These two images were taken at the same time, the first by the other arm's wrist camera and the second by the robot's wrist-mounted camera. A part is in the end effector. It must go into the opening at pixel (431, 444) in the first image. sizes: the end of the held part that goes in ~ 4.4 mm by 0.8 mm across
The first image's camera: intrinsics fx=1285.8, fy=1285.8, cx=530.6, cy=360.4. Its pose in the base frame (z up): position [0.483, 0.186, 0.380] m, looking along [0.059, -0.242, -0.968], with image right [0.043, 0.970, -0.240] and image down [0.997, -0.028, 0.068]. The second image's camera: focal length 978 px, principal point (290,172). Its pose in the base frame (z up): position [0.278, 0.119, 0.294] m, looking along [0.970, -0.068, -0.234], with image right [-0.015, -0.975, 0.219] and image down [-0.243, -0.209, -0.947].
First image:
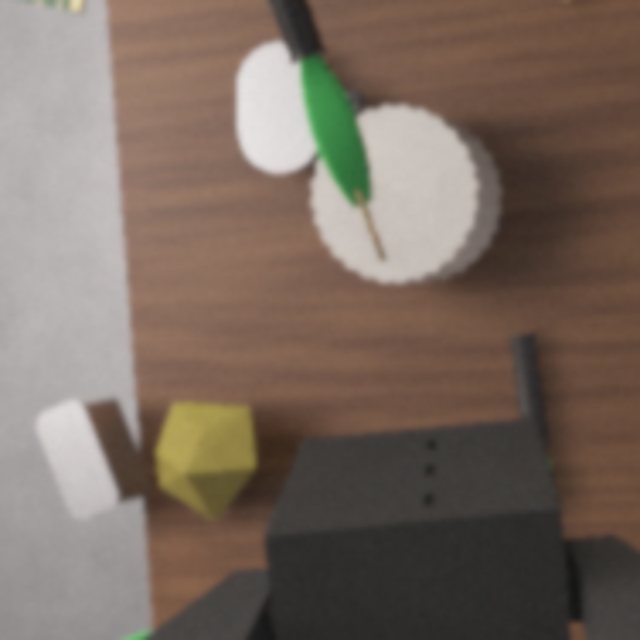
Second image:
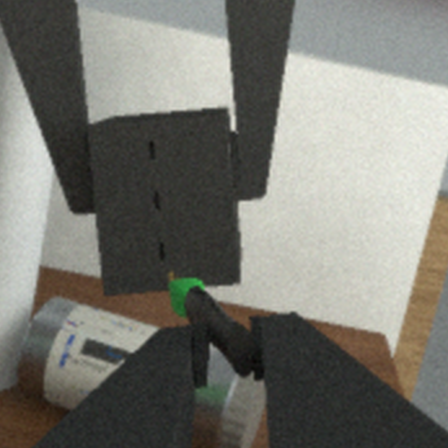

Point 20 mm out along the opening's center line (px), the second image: (154,268)
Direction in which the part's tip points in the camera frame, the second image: [-0.29, -0.07, 0.95]
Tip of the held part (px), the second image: (171,281)
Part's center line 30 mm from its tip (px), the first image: (303,43)
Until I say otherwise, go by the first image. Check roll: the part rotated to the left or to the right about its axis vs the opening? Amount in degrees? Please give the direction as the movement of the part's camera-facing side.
Hard to tell from this view: probably between 13 degrees left and 21 degrees right. I'd look again from closer, or from another side.
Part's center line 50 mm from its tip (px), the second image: (224,333)
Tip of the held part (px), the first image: (383,260)
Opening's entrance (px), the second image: (161,251)
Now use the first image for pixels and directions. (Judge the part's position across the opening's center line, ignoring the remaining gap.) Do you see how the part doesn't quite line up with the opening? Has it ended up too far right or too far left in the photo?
It's ended up too far left.
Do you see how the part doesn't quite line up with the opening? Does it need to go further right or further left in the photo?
It needs to go further right.
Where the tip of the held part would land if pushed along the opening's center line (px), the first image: (402,442)
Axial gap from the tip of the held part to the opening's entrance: 25.5 mm
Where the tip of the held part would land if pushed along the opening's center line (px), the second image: (179,259)
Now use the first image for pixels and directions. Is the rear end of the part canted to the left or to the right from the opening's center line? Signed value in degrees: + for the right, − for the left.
-14
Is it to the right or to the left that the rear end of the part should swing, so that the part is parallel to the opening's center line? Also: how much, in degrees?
Right, 14 degrees
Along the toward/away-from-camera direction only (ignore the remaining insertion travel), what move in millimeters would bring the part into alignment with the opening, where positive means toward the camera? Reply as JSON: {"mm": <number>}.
{"mm": 2.4}
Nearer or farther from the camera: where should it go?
nearer
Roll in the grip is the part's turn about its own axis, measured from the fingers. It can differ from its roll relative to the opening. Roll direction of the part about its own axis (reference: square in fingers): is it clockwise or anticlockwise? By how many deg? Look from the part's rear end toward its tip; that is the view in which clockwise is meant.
Hard to tell from this view: somewhere between 6 degrees clockwise and 28 degrees anticlockwise. I'd look again from closer, or from another side.
